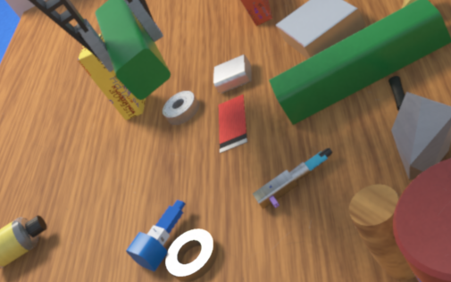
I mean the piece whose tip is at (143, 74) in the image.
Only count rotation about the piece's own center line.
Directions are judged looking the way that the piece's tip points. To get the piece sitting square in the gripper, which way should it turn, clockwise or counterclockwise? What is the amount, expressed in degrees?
6° counterclockwise
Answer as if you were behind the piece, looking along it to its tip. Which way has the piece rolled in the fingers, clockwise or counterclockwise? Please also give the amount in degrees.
6° clockwise
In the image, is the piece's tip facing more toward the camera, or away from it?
toward
